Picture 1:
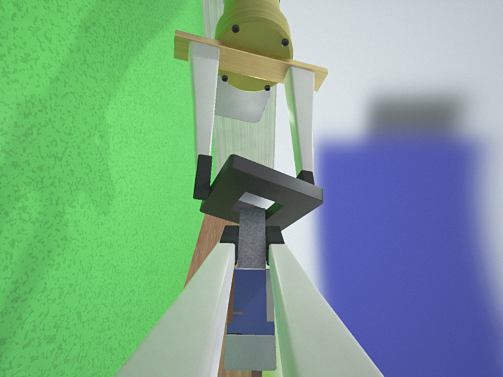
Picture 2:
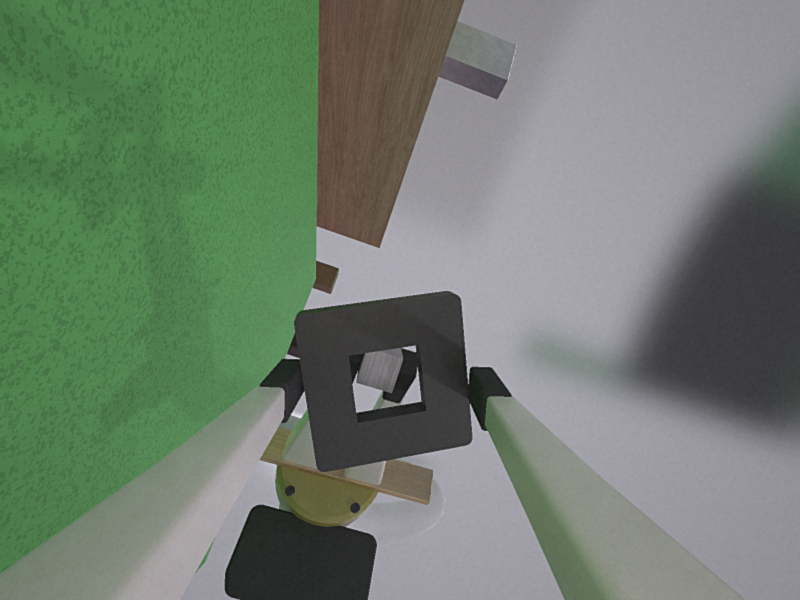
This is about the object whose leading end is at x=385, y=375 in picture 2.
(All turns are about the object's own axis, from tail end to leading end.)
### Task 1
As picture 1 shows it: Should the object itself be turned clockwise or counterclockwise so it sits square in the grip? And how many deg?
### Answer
Counterclockwise, 9 degrees
